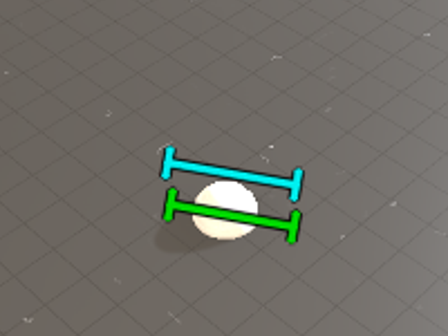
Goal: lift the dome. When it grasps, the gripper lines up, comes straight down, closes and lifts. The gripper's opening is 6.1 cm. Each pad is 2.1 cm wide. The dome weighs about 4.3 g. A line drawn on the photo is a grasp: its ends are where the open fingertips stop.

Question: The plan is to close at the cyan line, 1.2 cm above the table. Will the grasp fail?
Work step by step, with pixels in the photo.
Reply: Open fingertips: [167, 162] and [296, 185]
Way in: clear.
The fingers overlap it by 0.3 cm from their tips.
They meet a corner or a slope.
That's too steep for friction to hold.
Answer: Yes.
